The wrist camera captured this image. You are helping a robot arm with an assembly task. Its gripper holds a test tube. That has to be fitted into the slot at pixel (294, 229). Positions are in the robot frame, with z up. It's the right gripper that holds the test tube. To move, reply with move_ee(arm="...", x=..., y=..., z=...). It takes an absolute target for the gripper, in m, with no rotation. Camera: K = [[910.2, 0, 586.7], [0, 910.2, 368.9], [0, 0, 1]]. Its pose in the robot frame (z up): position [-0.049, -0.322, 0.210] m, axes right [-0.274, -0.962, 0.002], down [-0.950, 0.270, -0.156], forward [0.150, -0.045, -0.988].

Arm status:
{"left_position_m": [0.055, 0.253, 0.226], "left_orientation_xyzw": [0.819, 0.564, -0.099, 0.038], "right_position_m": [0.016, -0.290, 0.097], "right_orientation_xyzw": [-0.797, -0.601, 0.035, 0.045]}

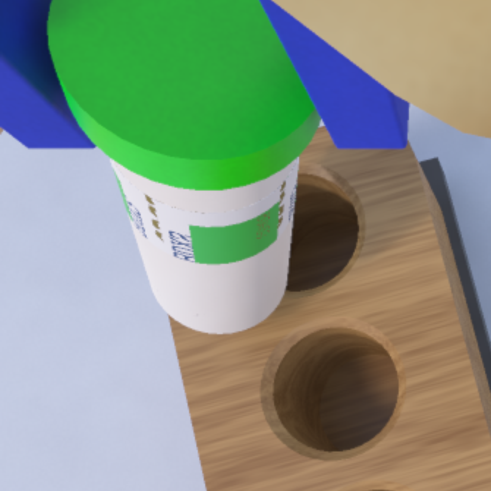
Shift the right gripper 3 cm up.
move_ee(arm="right", x=0.016, y=-0.290, z=0.127)
